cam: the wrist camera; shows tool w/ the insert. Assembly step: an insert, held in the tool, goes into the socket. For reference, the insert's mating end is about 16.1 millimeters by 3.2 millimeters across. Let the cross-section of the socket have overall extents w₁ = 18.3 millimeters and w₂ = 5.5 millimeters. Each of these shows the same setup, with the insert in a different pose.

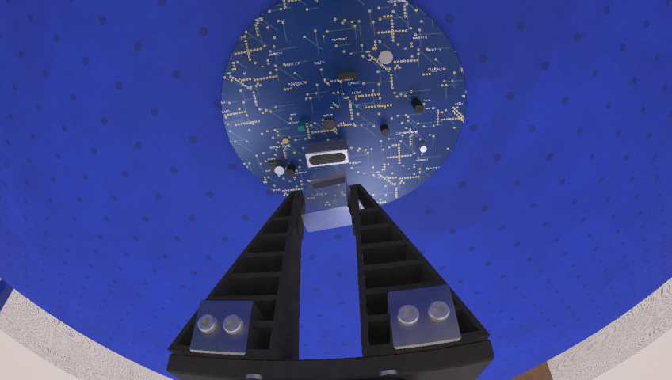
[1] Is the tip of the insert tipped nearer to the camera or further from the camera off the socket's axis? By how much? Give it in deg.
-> nearer, 4°
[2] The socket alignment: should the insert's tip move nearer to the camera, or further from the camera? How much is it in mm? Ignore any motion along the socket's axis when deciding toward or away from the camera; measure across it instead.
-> further, 1.2 mm
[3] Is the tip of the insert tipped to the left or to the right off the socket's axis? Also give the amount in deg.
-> right, 1°
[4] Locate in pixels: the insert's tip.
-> (329, 172)

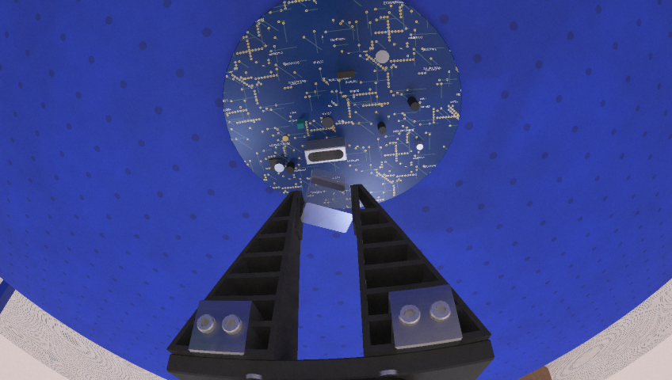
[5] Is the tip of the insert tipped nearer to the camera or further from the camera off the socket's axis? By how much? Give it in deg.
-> nearer, 1°
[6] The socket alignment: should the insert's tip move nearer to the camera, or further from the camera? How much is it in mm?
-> further, 0.4 mm
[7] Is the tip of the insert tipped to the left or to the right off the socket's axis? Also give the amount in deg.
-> 0°
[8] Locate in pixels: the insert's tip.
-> (328, 174)

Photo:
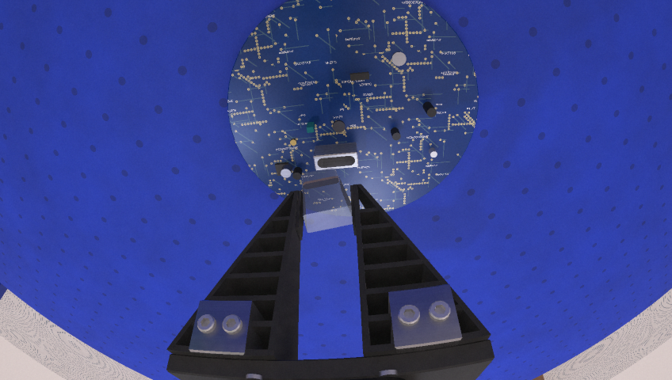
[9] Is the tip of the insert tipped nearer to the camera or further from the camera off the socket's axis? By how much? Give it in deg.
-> nearer, 5°
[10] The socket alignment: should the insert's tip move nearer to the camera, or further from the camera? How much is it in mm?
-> nearer, 1.1 mm
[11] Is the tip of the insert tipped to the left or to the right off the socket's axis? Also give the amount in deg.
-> left, 11°
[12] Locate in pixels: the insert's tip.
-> (318, 172)

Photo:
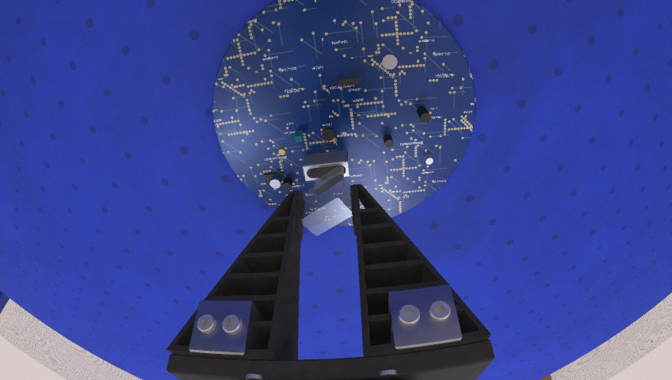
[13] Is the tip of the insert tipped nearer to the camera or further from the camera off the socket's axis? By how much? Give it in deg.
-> 0°
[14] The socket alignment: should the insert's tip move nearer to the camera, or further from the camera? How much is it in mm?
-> nearer, 1.6 mm
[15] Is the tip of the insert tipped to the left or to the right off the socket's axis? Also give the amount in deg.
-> right, 1°
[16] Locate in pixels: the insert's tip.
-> (329, 175)

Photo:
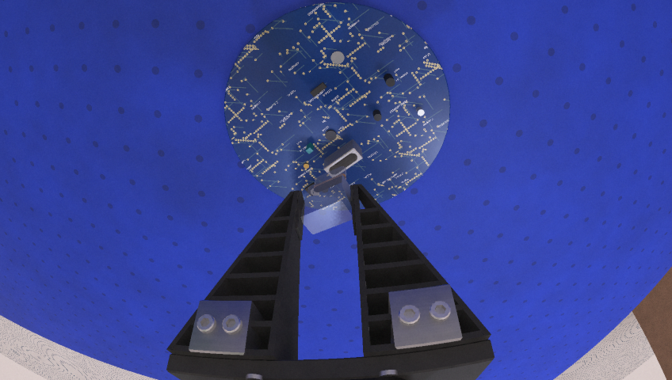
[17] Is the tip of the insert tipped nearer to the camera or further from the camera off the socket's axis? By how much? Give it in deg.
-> nearer, 2°
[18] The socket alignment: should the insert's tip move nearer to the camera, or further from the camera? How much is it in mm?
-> further, 10.1 mm
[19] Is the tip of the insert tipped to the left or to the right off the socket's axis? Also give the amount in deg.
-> right, 2°
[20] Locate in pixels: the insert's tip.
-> (330, 174)

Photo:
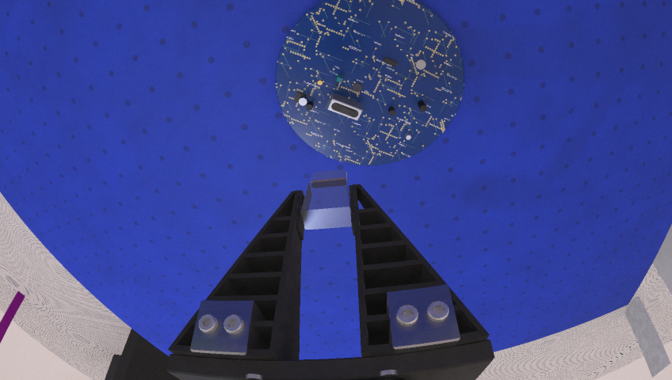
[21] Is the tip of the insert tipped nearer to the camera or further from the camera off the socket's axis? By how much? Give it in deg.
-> 0°
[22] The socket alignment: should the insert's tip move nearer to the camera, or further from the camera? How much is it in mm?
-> nearer, 1.2 mm
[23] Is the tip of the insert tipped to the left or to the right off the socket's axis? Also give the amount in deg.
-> 0°
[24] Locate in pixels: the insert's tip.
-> (329, 173)

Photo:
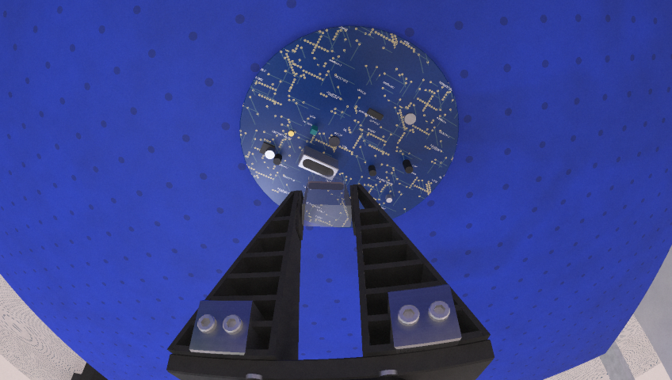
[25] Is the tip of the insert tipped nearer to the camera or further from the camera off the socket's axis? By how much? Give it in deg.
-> further, 2°
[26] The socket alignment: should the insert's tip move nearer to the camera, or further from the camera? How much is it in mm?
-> further, 9.1 mm
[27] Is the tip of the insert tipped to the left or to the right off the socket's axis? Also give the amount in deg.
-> left, 1°
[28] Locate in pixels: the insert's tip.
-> (325, 177)

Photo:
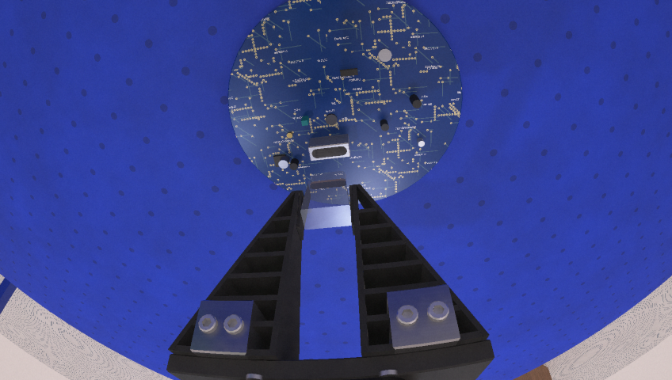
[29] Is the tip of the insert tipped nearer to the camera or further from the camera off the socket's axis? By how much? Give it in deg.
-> 0°
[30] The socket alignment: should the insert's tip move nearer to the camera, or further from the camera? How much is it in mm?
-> 0.0 mm
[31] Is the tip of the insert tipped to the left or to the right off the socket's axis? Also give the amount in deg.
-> 0°
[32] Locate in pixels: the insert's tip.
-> (328, 175)
